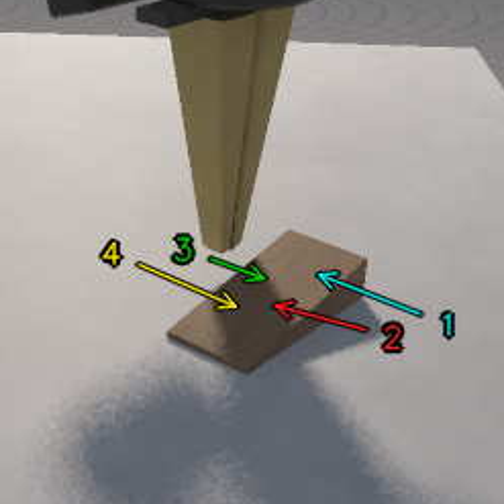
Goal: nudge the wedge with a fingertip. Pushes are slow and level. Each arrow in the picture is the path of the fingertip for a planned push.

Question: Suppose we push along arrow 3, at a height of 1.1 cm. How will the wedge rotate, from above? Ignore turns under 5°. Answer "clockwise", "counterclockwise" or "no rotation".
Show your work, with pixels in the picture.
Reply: The push goes from (210, 259) to (264, 278).
In the picture, it goes mostly right.
The center of mass is at (283, 294). Projected to the push's height, it's at (284, 286).
The push's line passes through the center of mass.
Pushing right, through the center of mass, slides it with almost no turn.
Answer: no rotation
